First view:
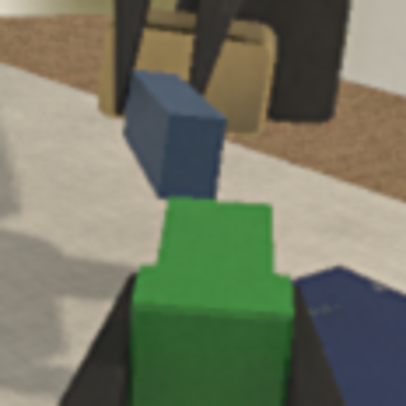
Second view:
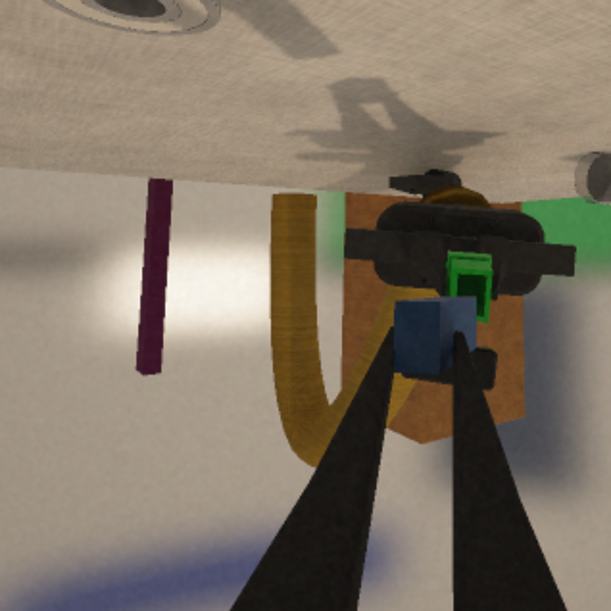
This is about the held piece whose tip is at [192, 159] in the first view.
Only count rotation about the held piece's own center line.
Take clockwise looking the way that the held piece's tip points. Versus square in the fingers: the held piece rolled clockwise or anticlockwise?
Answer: Anticlockwise
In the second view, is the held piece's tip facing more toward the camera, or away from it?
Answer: Away
